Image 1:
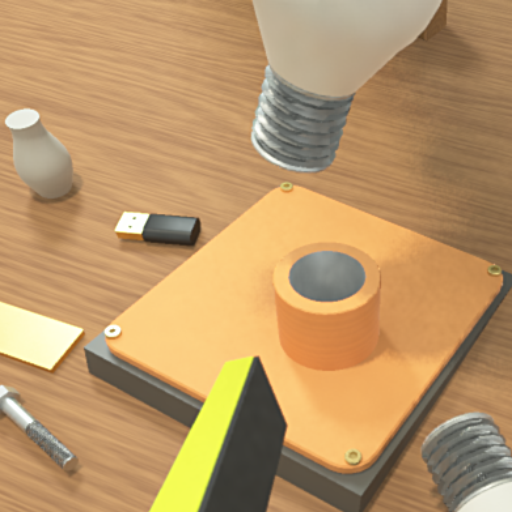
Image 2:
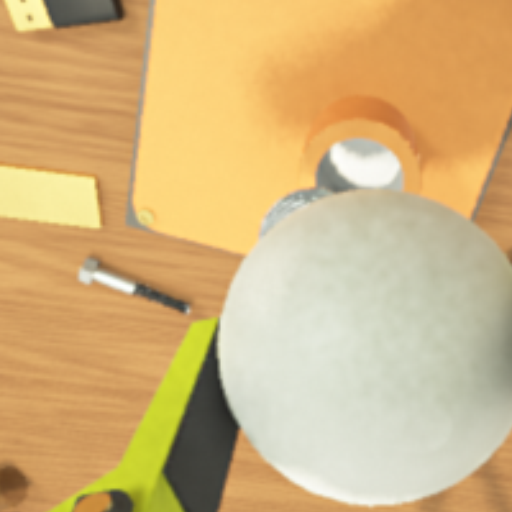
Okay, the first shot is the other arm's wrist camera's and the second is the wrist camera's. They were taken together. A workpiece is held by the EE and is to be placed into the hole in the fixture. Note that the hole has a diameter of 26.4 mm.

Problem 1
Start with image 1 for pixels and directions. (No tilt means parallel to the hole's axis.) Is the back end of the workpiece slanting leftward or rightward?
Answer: It slants rightward.
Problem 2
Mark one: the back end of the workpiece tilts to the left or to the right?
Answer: right
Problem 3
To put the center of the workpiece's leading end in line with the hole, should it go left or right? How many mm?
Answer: Right, 9.1 mm
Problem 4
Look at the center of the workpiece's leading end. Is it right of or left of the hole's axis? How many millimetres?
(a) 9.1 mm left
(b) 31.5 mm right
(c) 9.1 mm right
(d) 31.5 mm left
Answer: a
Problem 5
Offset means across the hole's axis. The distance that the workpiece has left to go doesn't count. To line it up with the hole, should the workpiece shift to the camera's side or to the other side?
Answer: the camera's side
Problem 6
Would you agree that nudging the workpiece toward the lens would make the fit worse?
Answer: No
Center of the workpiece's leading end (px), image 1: (292, 149)
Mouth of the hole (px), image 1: (327, 275)
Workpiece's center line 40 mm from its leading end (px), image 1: (327, 19)
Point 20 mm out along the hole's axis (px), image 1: (325, 229)
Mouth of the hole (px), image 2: (358, 182)
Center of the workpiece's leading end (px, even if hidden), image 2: (310, 238)
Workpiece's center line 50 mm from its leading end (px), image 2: (364, 327)
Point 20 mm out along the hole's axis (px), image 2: (357, 208)
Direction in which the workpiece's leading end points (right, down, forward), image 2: [-0.25, -0.43, 0.86]
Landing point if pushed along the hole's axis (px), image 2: (322, 174)
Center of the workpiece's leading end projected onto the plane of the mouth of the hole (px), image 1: (300, 264)
